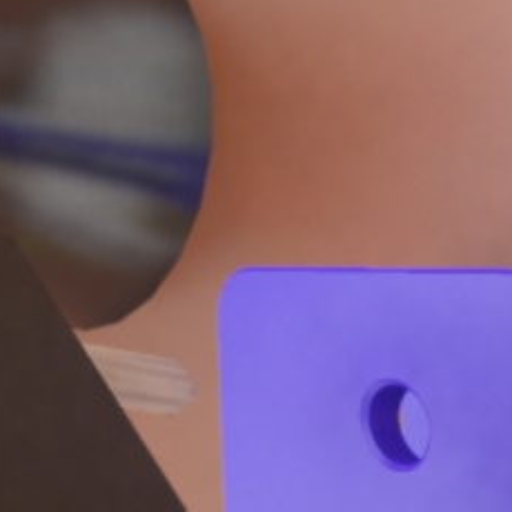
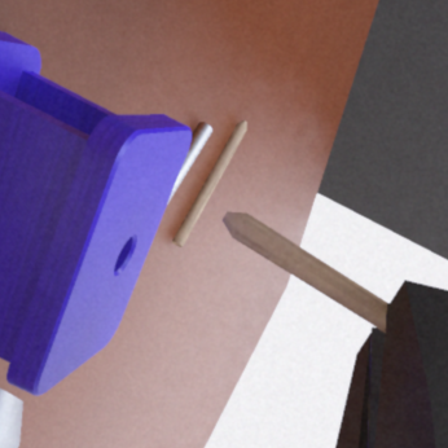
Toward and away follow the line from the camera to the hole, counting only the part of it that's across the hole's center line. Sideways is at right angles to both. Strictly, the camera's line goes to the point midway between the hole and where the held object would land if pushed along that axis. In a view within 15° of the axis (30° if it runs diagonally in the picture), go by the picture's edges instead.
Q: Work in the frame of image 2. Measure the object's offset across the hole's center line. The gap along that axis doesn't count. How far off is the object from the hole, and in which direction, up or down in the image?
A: 11.1 mm up

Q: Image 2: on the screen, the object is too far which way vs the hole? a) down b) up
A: b

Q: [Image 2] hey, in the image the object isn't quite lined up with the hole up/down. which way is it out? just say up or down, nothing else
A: up

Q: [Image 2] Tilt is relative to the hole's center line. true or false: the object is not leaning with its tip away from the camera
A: true

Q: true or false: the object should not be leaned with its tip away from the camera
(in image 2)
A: false

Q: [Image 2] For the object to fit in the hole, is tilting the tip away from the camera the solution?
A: Yes

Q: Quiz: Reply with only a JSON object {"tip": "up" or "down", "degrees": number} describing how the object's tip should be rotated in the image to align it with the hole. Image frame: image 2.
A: {"tip": "down", "degrees": 5}

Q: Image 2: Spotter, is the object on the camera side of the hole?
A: Yes

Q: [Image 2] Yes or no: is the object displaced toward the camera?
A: Yes
